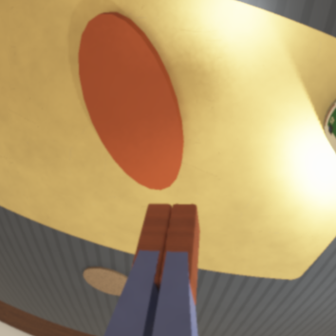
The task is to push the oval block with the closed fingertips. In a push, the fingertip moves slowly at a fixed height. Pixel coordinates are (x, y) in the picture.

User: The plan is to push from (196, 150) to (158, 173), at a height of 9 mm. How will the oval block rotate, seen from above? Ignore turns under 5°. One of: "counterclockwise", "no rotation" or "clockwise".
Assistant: clockwise
